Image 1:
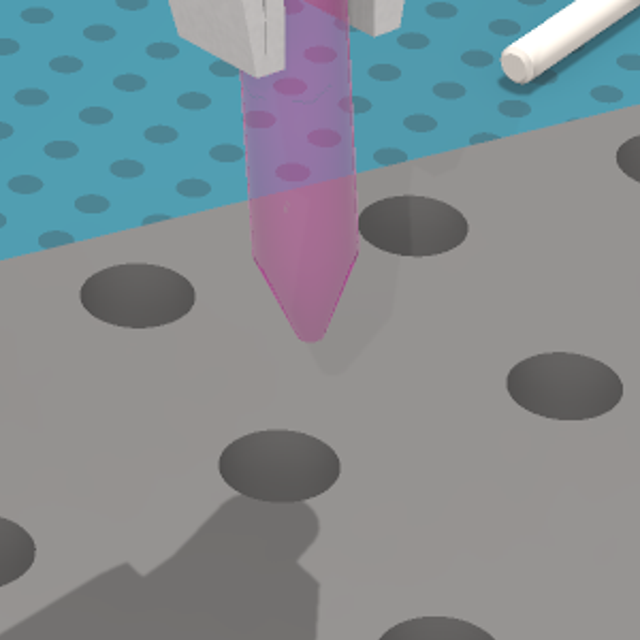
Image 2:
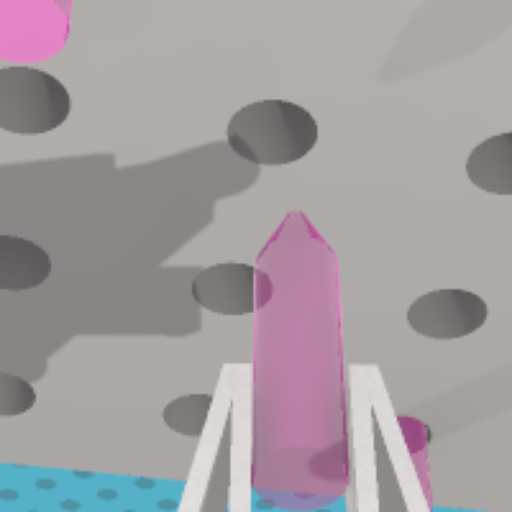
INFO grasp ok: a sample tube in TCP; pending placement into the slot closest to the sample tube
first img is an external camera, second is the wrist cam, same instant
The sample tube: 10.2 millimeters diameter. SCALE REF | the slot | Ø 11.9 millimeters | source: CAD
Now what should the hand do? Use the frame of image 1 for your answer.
Tilt the sample tube's back end 5 degrees right and 6 degrees closer to the camera, pivoting on its tip. Shift the sample tube 2.6 mm left and 1.4 mm closer to the camera. Then guide it straight in.
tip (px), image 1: (310, 335)
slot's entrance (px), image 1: (279, 465)
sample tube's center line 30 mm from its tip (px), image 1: (294, 48)
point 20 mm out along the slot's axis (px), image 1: (284, 296)
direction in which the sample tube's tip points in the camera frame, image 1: [0.01, 0.83, 0.55]
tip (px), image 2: (295, 218)
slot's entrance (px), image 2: (272, 133)
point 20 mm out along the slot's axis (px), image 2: (272, 248)
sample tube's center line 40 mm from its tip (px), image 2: (300, 468)
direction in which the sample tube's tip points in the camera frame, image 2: [0.01, -0.63, 0.78]
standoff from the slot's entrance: 14.6 mm
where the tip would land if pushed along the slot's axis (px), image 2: (294, 136)
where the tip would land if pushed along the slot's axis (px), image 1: (306, 458)
